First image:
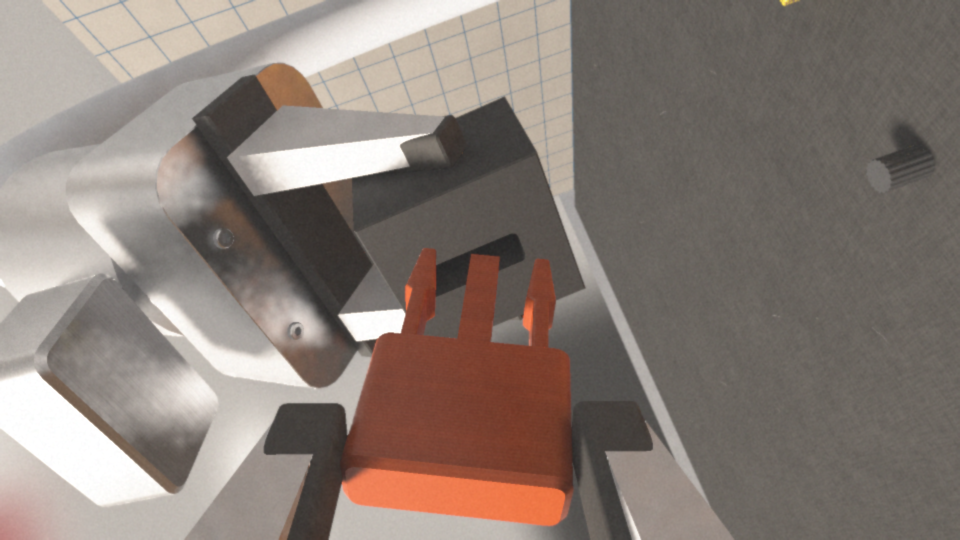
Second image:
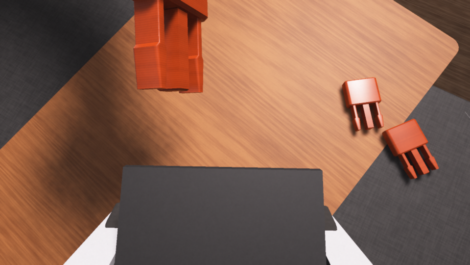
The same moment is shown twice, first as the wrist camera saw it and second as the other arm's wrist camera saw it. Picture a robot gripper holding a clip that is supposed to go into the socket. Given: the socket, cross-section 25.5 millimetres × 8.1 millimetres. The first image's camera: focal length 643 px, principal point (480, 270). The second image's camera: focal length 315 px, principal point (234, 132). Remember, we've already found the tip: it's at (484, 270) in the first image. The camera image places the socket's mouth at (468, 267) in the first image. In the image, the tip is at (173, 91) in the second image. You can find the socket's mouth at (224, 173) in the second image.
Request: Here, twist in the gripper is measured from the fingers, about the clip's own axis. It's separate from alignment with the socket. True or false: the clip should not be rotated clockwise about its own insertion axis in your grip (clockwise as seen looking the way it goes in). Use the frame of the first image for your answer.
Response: True
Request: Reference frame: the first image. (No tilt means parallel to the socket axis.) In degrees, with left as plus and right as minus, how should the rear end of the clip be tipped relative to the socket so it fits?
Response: -16°
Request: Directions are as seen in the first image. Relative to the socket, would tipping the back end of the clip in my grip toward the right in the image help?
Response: Yes
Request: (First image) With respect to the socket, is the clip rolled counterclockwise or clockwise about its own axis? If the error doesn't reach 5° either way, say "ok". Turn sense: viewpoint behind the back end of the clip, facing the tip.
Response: clockwise
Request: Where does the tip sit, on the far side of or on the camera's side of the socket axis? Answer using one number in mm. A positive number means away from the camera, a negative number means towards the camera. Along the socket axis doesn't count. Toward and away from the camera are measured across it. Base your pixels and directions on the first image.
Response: -15
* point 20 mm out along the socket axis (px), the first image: (485, 325)
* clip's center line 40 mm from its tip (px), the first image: (458, 461)
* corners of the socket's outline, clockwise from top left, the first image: (408, 276), (516, 231), (527, 258), (423, 302)
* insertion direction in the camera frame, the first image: [-0.18, -0.57, 0.80]
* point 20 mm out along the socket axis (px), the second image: (226, 97)
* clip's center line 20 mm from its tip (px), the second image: (171, 17)
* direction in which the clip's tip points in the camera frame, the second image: [0.02, 1.00, 0.06]
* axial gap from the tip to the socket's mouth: 23 mm
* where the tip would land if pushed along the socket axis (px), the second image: (168, 173)
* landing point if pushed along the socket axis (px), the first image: (464, 206)
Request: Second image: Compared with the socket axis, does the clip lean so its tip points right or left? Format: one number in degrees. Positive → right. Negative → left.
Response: 4
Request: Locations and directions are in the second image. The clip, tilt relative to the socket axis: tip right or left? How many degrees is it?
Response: right, 4°
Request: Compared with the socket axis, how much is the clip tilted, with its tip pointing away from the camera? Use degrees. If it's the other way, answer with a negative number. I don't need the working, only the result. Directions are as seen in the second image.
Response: 15
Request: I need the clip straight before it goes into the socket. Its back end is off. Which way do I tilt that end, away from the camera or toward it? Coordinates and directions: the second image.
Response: Away from the camera.
